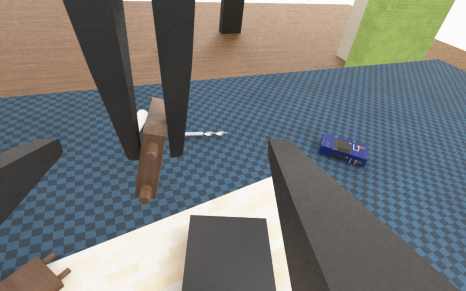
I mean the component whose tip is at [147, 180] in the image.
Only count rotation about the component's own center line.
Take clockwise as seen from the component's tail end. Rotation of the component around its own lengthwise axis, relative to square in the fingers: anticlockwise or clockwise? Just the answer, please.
Anticlockwise
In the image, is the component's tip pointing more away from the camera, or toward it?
Toward
